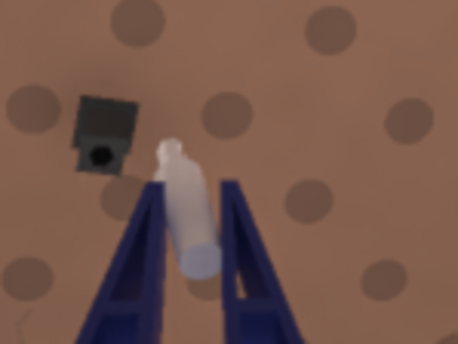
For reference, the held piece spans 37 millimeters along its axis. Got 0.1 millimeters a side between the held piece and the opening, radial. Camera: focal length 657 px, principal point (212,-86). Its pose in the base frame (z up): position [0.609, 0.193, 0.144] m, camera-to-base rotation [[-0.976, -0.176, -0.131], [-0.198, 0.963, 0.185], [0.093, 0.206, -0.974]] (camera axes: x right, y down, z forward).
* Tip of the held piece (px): (170,149)
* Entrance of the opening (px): (101,156)
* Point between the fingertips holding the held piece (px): (193,209)
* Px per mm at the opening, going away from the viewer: 4.0
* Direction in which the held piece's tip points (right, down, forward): [-0.19, -0.11, 0.98]
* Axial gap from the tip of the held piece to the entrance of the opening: 9.8 mm
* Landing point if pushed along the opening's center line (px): (168,125)
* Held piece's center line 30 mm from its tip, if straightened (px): (175,251)
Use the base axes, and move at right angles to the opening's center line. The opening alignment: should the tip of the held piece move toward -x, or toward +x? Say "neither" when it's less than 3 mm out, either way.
+x
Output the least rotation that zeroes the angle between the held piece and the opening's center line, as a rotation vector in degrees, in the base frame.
[-7, 5, 0]
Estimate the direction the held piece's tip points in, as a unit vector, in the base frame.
[0.08, 0.12, -0.99]
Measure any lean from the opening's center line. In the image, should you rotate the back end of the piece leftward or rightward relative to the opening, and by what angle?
Leftward, 5.5°
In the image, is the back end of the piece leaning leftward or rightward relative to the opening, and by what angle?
Rightward, 5.5°
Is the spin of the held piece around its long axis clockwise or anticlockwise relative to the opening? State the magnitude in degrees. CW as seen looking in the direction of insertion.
Can't tell exactly from this view: somewhere between 1.0° clockwise and 31.0° anticlockwise. A closer look or another angle would help.
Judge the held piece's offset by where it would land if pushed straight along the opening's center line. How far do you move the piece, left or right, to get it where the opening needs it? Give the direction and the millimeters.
14.7 mm left
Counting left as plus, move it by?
14.7 mm
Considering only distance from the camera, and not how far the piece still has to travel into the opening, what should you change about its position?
Move it farther from the camera
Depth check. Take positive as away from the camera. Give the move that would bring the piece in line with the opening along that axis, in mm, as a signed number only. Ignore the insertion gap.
+7.6
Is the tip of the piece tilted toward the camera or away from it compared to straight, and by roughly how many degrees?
Away from the camera, 5.9°
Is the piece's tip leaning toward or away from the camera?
It's leaning away from the camera.
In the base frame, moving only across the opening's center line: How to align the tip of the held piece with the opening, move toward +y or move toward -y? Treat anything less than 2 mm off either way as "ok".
+y
